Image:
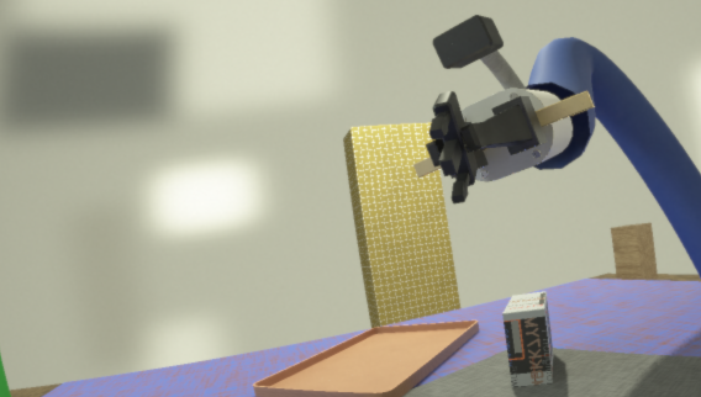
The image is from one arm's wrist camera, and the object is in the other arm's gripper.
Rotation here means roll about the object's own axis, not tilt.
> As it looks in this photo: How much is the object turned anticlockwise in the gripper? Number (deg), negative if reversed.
-15
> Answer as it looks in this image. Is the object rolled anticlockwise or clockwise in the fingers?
Clockwise
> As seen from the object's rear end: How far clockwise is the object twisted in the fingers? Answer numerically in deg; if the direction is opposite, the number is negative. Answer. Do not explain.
-15
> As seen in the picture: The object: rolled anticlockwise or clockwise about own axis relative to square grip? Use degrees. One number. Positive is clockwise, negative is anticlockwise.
15
